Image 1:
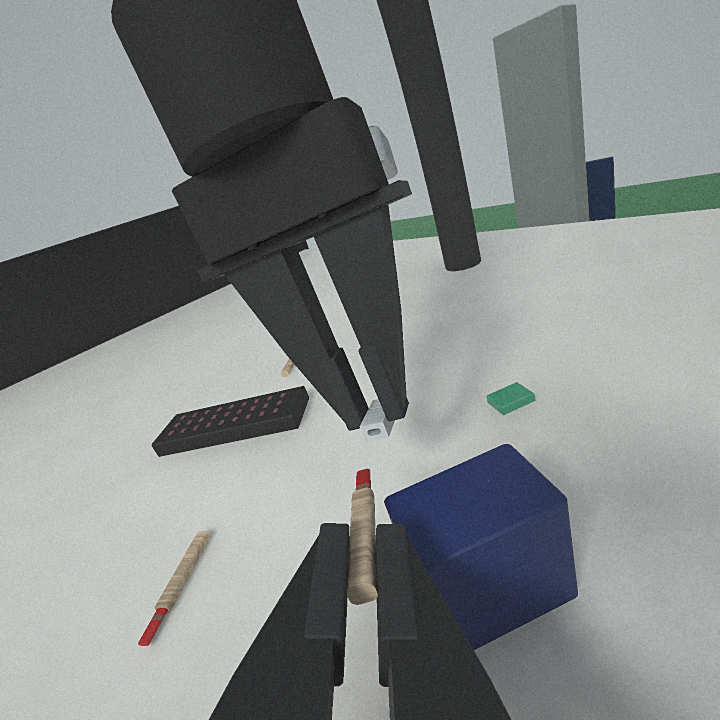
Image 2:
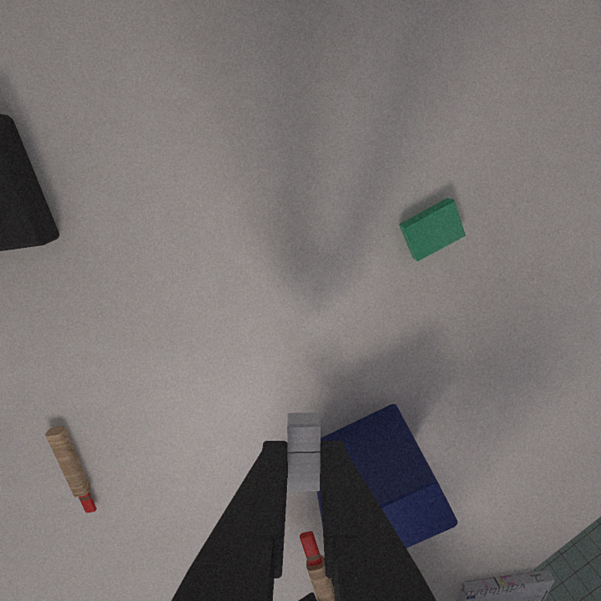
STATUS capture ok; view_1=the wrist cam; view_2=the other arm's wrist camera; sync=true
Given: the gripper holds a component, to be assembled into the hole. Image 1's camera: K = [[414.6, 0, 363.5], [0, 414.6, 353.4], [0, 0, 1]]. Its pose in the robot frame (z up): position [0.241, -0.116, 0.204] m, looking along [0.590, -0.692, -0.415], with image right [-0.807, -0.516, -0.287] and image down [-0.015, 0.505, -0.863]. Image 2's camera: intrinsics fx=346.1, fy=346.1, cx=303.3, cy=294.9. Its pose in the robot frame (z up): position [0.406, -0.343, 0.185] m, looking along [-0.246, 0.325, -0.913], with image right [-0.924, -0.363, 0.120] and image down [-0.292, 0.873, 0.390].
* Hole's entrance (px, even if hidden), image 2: (303, 482)
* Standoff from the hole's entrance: 28.3 mm
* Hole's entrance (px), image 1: (374, 432)
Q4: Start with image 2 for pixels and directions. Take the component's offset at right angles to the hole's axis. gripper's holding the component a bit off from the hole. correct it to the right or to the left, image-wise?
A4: to the left
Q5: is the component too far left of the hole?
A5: no
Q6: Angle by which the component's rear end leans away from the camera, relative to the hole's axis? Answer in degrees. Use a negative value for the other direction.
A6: 1
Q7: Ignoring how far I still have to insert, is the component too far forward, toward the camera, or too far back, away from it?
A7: It's too far back.
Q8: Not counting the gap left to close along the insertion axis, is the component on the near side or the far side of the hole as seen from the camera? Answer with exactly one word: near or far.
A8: far
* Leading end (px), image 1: (363, 472)
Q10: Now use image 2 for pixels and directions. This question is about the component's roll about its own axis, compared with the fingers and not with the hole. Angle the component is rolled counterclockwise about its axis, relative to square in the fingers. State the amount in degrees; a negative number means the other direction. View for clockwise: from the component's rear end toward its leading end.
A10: 20
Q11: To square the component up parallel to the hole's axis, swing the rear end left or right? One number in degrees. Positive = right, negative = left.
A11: -14
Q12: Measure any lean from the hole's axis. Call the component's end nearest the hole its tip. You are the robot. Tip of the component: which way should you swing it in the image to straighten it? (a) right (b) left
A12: a
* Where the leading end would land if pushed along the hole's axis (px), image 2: (306, 478)
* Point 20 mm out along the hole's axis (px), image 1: (363, 456)
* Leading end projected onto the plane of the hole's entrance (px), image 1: (378, 435)
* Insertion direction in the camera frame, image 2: [0.00, -0.97, -0.25]
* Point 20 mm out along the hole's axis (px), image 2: (303, 523)
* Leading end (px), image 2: (306, 534)
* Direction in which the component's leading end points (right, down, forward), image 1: [0.00, -0.28, 0.96]
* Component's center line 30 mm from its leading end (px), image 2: (323, 585)
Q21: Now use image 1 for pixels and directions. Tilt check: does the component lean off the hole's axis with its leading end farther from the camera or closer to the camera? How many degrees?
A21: Farther, 9 degrees
